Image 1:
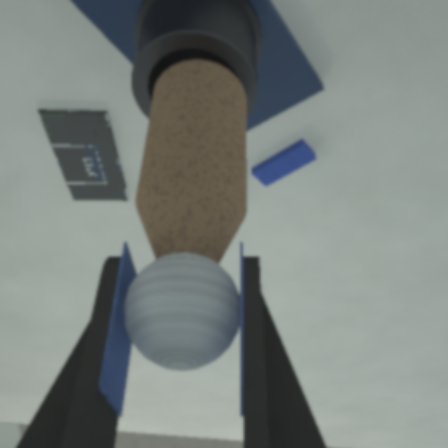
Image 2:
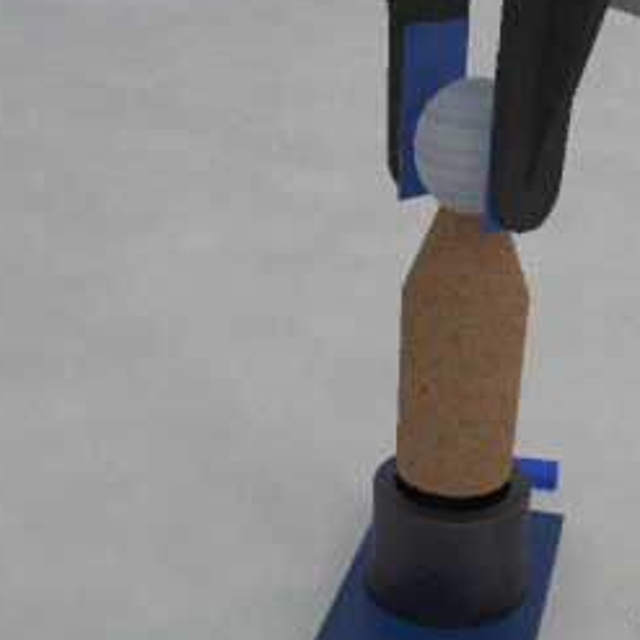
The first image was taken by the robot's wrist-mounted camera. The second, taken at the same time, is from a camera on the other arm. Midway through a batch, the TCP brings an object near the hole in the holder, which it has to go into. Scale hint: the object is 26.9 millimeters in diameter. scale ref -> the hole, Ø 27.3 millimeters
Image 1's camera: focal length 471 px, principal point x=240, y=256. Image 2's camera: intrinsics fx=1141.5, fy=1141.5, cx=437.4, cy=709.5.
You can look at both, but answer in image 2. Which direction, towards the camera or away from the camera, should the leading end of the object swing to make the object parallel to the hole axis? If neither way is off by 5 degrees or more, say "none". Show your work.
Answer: Leading end at x=453, y=468
50 mm back along its center line: x=468, y=250
If it were straight, that would be at x=469, y=249
The difference has a component of 0.3 px towards the camera
At about 1.68 px/mm, that's 0.3 / 1.68 = 0.2 mm
Its tail end leans asin(0.2 / 50) = 0° that way
=> none
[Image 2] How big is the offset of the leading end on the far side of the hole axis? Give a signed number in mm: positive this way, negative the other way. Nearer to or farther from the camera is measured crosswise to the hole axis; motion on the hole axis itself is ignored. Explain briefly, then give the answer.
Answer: Image 2: leading end at x=453, y=468, hole at x=452, y=482
Image 1: leading end at x=200, y=101, hole at x=194, y=91
Let g be the gap along the axis, d the offset away from image 2's camera, and s the offset to the right in image 2
s ≈ 0.0 mm
In image 2 it looks 3.1 mm out along the axis: 0.87 g + 0.49 d = 3.1
In image 1 it looks 1.8 mm across the axis (right is positive): 0.79 d - 0.61 s = 1.8
Solving: g = 2.3 mm, d = 2.3 mm
=> 2.3
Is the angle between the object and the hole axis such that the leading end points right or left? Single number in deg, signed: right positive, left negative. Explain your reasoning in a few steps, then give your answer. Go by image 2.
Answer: Leading end at x=453, y=468
50 mm back along its center line: x=468, y=250
If it were straight, that would be at x=469, y=249
The difference has a component of 0.8 px left
At about 4.89 px/mm, that's 0.8 / 4.89 = 0.2 mm
Its tail end leans asin(0.2 / 50) = 0° that way
=> 0
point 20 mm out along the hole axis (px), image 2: x=458, y=401
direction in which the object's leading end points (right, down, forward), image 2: [-0.05, 0.76, 0.65]
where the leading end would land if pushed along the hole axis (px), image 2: x=452, y=477
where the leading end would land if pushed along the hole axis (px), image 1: x=200, y=96
